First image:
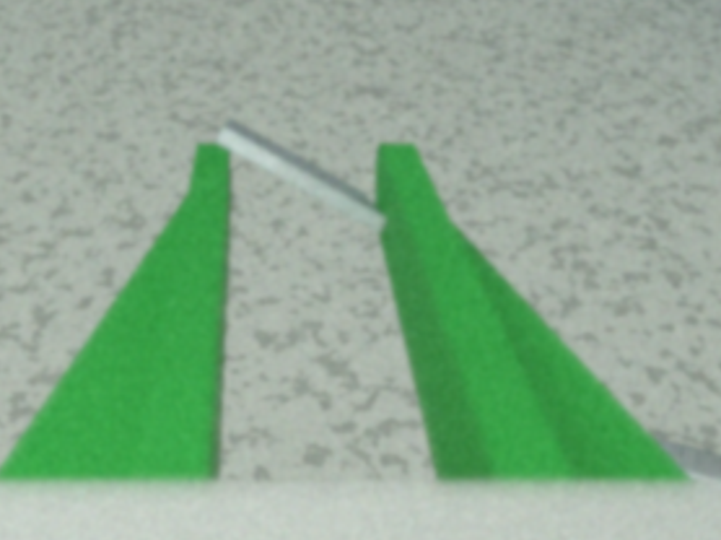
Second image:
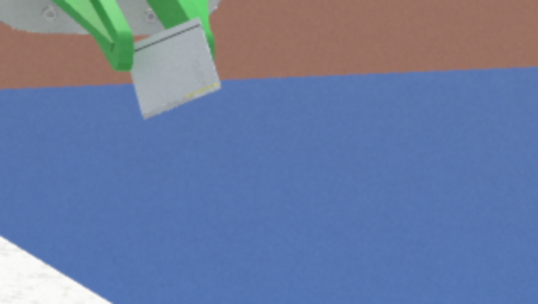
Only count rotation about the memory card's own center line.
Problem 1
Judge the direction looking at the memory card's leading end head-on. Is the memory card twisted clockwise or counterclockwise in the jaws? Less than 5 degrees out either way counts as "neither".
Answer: counterclockwise
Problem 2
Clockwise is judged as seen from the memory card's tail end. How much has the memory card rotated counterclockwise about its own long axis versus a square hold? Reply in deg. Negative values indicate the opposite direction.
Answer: -29.2
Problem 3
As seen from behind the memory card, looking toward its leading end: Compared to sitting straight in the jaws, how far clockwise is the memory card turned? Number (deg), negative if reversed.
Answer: +29.2
